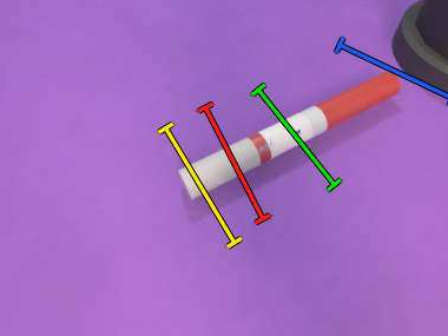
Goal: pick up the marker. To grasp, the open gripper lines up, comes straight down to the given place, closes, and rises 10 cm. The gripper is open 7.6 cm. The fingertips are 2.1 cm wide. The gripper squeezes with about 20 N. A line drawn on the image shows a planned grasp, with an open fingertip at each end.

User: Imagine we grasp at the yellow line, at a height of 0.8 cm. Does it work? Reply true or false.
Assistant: true
